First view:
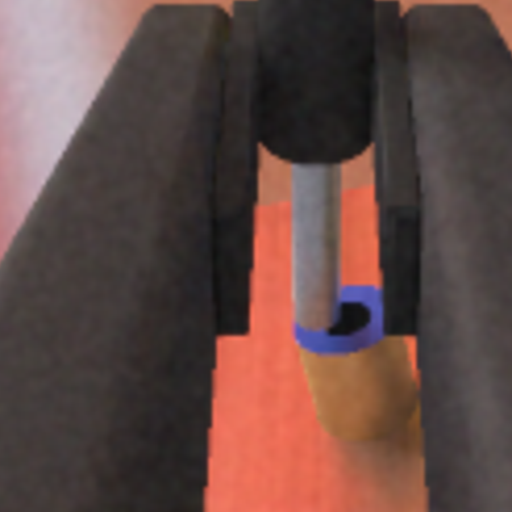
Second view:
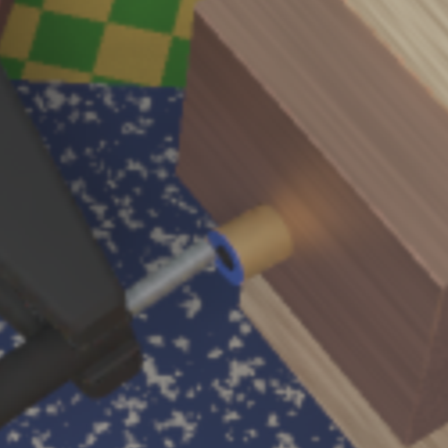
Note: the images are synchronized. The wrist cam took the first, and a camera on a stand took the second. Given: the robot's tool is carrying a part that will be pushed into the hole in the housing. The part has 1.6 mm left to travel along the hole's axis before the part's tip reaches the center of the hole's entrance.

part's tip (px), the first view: (316, 321)
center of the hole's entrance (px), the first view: (345, 319)
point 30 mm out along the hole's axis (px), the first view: (264, 8)
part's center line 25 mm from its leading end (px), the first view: (316, 57)
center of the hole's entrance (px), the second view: (225, 257)
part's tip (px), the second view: (212, 246)
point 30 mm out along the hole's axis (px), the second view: (65, 346)
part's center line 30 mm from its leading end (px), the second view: (53, 356)
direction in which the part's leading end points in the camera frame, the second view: [0.83, -0.53, 0.19]
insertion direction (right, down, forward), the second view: [0.84, -0.40, 0.36]
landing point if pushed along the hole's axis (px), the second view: (220, 242)
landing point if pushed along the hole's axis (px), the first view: (320, 335)
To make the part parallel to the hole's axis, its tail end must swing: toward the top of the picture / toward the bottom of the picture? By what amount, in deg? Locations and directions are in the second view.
up, 5°
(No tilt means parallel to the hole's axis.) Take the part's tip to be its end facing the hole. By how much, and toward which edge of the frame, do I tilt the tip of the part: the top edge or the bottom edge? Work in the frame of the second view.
5° toward the bottom edge
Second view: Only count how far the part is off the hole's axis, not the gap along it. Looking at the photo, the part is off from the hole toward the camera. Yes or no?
Yes
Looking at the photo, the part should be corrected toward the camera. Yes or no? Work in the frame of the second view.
No
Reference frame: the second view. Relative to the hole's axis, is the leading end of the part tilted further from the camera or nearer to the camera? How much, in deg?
nearer, 11°
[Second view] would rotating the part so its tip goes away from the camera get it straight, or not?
yes
